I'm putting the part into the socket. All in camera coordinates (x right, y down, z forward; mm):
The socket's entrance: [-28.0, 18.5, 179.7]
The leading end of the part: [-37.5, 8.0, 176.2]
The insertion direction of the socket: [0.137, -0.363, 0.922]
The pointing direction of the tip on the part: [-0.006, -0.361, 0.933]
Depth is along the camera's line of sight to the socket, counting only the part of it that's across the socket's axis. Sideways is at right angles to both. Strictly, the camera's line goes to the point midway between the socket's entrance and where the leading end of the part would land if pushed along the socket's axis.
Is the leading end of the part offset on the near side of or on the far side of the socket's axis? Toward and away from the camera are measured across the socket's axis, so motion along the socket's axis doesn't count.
Near side
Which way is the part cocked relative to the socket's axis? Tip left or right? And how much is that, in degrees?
Left, 7°
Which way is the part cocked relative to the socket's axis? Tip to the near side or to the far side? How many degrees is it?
Far side, 5°
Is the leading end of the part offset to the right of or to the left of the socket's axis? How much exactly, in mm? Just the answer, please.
Left, 14 mm
